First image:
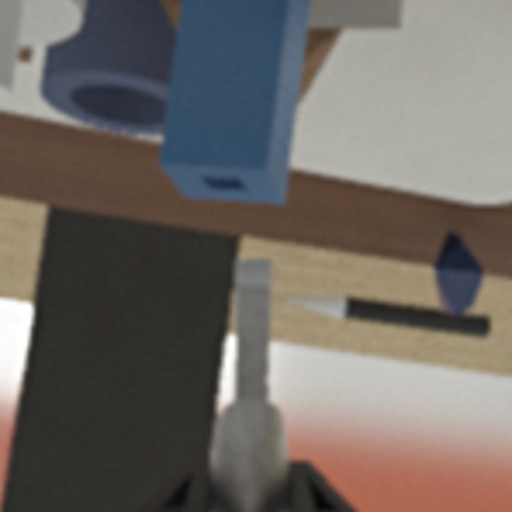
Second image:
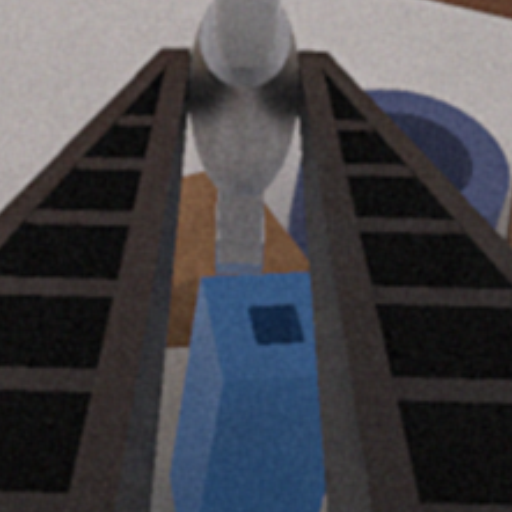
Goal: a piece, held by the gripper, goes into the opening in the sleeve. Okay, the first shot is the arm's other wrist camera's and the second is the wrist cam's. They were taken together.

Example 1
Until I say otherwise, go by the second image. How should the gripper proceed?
Swing the piece's back end 4 degrees right and 17 degrees farther from the camera, pivoting on its tip. Turn it 10 degrees counterclockwise, as seen from its back end. Move the piece 5.9 mm right and 2.3 mm farther from the camera. Then slide it straight in.
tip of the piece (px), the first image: (253, 267)
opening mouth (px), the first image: (223, 184)
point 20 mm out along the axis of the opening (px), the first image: (206, 312)
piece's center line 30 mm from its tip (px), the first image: (249, 458)
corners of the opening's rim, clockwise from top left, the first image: (199, 176), (239, 179), (247, 192), (209, 189)
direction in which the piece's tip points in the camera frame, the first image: [0.03, -0.92, 0.38]
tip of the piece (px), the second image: (239, 255)
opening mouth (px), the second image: (276, 323)
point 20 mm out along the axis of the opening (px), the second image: (300, 205)
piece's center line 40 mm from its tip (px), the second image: (244, 53)
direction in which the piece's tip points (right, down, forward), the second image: [0.00, 0.66, 0.76]
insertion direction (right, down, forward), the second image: [-0.12, 0.83, 0.55]
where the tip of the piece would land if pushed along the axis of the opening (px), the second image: (226, 327)
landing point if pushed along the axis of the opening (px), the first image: (264, 186)
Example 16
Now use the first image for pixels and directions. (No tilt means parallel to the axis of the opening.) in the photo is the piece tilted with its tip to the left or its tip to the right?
left
